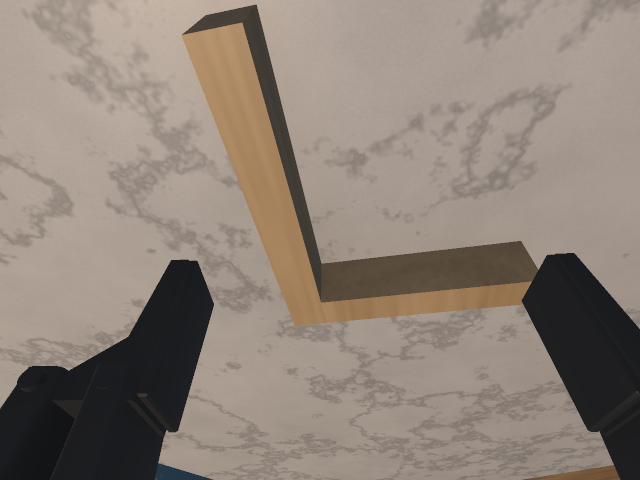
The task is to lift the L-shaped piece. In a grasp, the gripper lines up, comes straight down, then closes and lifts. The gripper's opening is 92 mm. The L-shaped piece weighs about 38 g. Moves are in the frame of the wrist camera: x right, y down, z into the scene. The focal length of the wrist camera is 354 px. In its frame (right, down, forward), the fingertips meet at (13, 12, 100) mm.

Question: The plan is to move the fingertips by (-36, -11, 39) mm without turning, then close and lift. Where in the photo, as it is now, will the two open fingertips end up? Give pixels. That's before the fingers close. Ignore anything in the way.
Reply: (148, 243) and (380, 239)

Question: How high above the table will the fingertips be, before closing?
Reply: 8 mm

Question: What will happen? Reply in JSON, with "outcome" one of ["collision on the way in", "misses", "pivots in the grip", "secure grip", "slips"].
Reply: {"outcome": "secure grip"}
